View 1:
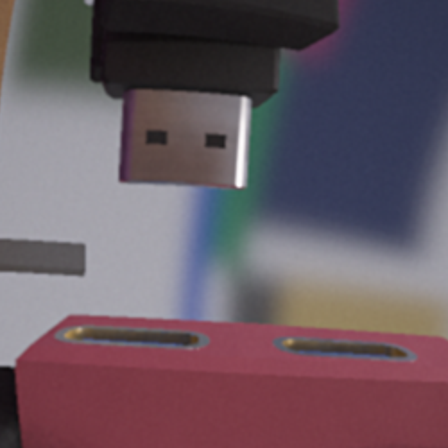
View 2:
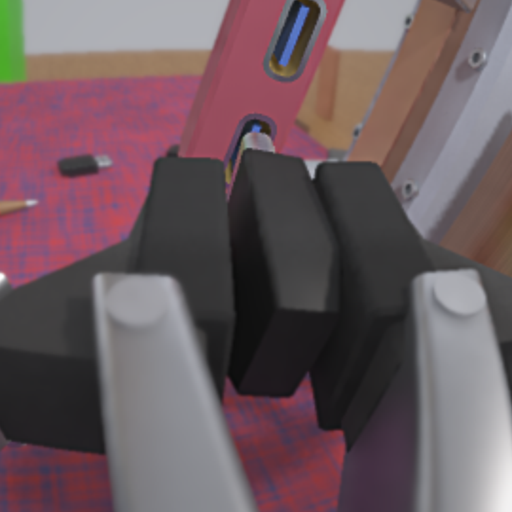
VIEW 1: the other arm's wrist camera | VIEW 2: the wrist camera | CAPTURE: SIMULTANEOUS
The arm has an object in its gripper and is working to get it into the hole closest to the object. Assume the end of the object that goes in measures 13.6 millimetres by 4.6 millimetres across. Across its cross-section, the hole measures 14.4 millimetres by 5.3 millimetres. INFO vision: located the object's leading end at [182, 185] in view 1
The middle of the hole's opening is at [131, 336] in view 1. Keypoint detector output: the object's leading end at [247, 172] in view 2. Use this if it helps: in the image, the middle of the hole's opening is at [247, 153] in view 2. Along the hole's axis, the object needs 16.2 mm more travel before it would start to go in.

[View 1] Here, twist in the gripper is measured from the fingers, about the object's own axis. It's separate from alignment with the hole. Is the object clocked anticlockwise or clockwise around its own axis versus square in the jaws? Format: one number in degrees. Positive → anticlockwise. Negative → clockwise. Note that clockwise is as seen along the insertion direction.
-10

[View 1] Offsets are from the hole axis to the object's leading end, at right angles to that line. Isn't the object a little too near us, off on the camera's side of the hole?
No

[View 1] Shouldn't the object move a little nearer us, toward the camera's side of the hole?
Yes

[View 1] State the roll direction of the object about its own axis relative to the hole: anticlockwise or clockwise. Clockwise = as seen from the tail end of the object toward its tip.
Anticlockwise
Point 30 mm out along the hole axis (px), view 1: [145, 54]
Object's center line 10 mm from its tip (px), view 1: [187, 95]
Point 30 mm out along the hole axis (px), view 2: [264, 256]
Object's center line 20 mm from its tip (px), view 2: [265, 256]
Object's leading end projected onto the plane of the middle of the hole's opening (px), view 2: [240, 128]
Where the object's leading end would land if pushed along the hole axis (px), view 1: [174, 332]

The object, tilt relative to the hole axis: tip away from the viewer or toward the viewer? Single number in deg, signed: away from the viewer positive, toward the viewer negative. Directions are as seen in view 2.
-1

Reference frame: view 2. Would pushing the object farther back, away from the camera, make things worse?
No

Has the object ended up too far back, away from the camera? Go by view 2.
No
